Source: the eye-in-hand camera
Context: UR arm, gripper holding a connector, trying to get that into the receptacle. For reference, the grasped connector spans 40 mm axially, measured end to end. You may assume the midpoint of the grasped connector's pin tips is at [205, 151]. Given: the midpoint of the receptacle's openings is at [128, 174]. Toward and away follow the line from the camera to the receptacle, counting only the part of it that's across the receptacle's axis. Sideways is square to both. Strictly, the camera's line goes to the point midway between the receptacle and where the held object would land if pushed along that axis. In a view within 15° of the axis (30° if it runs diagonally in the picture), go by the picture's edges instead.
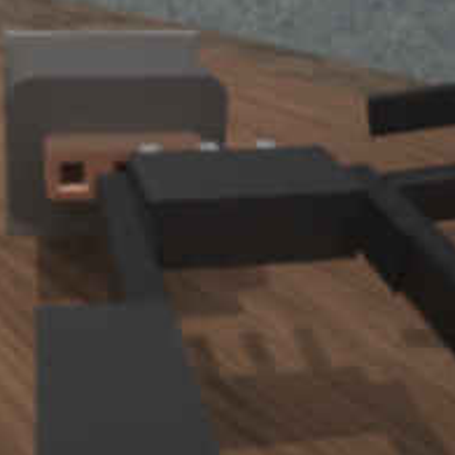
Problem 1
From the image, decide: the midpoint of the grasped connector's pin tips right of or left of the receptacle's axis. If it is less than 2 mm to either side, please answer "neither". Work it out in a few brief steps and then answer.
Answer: Leading end at [205, 151], receptacle at [128, 174]
Gap along the axis ≈ 10.0 mm
Pushed straight in, it lands at [196, 136]
Its miss has a component of 77.9 px right
Scale that way ≈ 4.62 px/mm
Offset = 77.9 / 4.62 = 16.9 mm
Final answer: Right
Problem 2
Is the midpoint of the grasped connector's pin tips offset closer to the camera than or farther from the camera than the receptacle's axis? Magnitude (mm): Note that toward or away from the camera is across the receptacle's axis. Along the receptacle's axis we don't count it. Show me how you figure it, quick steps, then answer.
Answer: Leading end at [205, 151], receptacle at [128, 174]
Gap along the axis ≈ 10.0 mm
Pushed straight in, it lands at [196, 136]
Its miss has a component of 3.8 px closer to the camera
Scale that way ≈ 4.28 px/mm
Offset = 3.8 / 4.28 = 0.9 mm
Final answer: Closer, 0.9 mm
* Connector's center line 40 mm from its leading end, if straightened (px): [256, 230]
